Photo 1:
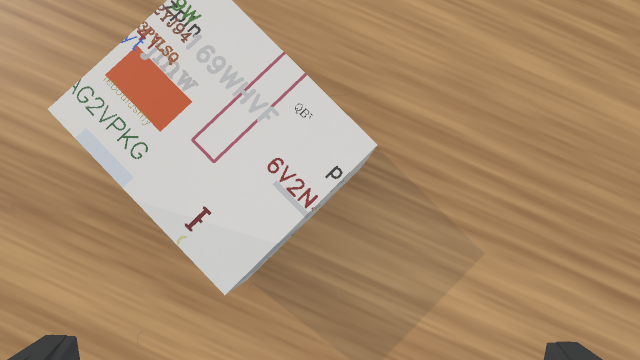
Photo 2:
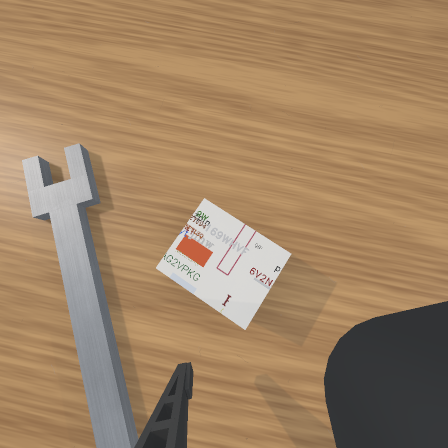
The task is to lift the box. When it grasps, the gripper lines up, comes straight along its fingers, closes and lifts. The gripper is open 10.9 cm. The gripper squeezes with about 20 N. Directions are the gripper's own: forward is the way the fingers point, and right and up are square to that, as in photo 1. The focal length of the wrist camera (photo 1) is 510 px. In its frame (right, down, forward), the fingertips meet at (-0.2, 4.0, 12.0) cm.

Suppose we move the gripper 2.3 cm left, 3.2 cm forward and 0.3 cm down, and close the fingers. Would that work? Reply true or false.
false

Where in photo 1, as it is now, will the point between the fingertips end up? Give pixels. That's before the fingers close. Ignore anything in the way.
(235, 287)

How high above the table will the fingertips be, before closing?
1.5 cm
